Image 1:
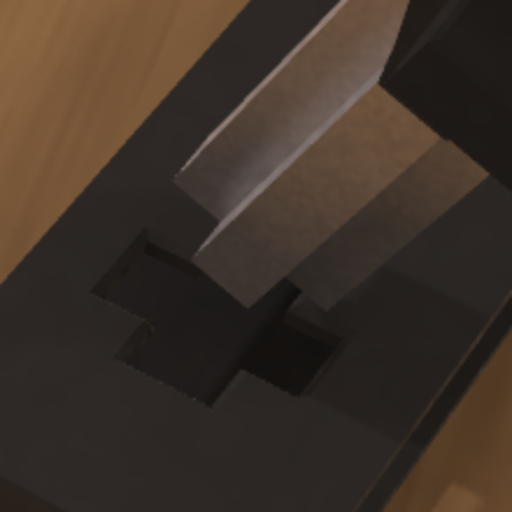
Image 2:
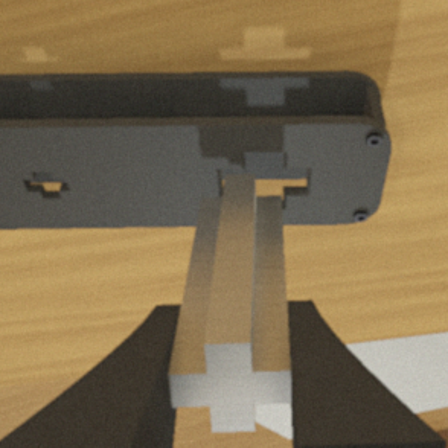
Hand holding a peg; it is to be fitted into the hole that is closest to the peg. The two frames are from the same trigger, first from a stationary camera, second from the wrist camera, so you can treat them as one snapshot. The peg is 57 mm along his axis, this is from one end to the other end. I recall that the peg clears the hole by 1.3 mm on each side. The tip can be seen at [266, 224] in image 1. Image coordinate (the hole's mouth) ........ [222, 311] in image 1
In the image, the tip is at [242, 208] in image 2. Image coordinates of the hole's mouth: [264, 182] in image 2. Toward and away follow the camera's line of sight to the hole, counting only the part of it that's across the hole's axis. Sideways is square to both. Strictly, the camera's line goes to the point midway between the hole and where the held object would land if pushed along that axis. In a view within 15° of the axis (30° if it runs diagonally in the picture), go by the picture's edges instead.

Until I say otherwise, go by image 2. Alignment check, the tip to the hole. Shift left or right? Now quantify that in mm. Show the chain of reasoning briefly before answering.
Tip at [242, 208], hole at [264, 182]
Gap along the axis ≈ 8.6 mm
Pushed straight in, it lands at [242, 183]
Its miss has a component of 21.5 px left
Scale that way ≈ 3.5 px/mm
Offset = 21.5 / 3.5 = 6.1 mm
So: right, 6.1 mm
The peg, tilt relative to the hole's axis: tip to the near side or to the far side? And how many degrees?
far side, 21 deg
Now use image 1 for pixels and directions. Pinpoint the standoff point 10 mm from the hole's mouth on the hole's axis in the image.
[243, 248]
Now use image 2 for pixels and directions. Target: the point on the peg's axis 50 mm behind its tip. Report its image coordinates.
[232, 358]
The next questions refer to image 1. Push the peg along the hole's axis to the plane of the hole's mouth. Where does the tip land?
[248, 278]
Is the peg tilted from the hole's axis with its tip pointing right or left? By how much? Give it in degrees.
left, 20 deg
